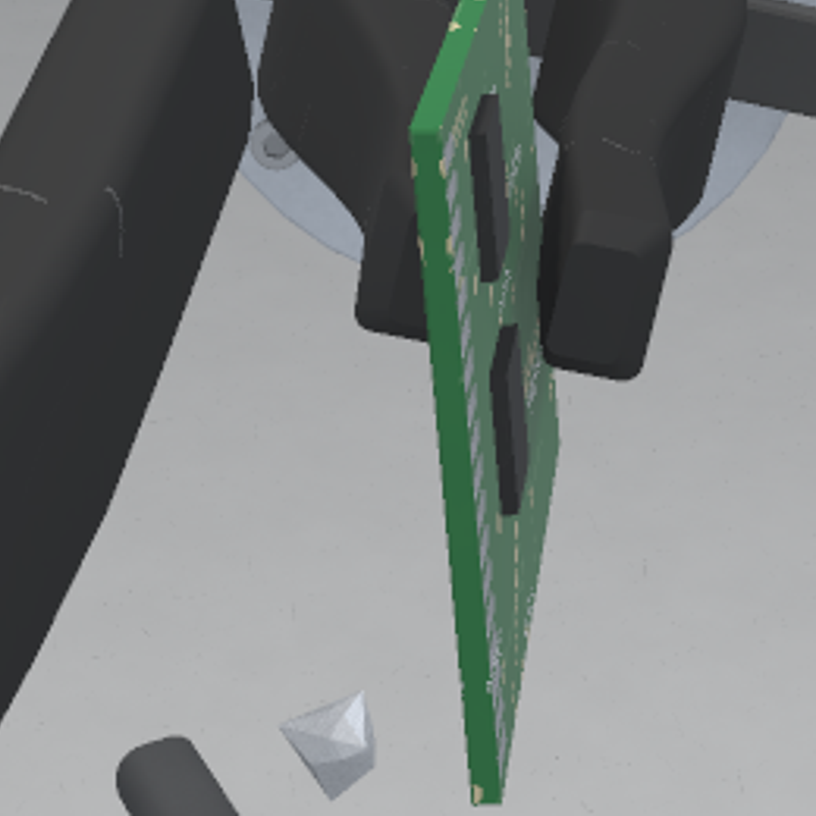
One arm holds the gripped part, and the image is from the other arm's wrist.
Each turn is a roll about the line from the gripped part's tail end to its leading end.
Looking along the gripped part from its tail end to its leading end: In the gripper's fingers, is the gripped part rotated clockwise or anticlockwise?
Clockwise

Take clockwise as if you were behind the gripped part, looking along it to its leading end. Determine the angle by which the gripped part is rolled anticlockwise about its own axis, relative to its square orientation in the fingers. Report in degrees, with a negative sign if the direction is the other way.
-18

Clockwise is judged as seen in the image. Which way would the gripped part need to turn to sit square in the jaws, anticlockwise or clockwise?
Clockwise

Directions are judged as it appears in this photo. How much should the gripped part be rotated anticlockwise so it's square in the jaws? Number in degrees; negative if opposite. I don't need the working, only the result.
-18
